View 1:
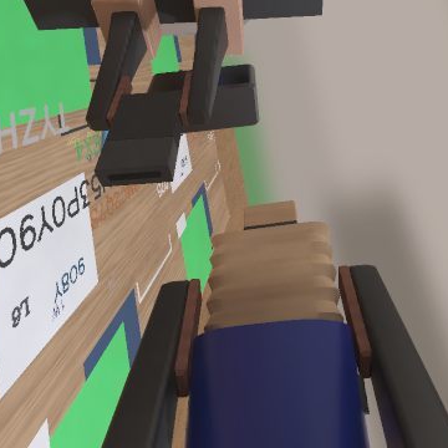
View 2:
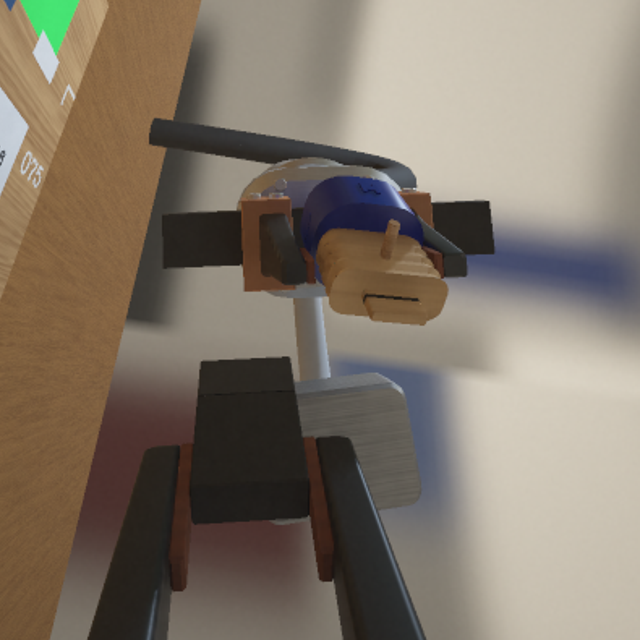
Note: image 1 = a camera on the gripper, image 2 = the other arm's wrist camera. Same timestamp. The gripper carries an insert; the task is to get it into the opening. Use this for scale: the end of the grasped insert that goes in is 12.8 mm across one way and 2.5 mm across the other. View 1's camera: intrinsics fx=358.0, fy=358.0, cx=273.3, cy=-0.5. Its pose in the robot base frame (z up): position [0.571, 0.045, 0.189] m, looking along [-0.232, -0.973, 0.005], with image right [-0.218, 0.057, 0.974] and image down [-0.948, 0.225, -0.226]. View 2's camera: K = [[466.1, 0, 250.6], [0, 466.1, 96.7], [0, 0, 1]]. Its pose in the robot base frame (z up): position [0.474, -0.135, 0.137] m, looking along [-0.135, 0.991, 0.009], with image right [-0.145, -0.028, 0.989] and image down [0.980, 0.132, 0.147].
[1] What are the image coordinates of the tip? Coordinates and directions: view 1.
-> (269, 205)
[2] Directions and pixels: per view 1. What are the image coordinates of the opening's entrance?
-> (134, 176)
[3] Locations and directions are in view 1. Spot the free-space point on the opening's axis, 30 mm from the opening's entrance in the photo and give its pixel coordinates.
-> (92, 335)
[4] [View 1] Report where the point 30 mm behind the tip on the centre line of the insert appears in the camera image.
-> (276, 381)
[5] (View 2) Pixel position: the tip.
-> (399, 319)
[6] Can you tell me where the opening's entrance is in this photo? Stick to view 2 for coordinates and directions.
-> (245, 374)
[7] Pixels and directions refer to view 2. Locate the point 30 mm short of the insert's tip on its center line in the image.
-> (360, 237)
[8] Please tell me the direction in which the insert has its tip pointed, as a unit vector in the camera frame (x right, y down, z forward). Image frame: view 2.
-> [0.06, 0.30, -0.95]
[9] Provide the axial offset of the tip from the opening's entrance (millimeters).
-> 7 mm
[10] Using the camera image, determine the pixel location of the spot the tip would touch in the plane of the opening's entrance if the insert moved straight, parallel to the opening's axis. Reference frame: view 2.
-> (411, 342)
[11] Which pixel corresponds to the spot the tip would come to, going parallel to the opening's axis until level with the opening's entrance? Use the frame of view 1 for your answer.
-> (268, 178)
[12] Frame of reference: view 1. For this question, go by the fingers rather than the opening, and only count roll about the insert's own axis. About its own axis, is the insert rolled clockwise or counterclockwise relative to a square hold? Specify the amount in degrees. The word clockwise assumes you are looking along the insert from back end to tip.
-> Counterclockwise, 10 degrees
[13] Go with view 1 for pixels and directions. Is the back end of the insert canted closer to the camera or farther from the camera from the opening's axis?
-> Farther
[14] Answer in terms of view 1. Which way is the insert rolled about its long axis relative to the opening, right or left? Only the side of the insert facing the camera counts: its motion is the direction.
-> Left
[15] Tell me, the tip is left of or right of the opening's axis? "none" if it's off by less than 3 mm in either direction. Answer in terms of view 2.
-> Right
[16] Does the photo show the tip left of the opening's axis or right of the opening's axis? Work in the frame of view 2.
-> Right
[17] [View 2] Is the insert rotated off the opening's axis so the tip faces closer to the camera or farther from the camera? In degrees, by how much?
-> Farther, 5 degrees
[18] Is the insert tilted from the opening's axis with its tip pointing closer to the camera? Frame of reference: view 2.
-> No
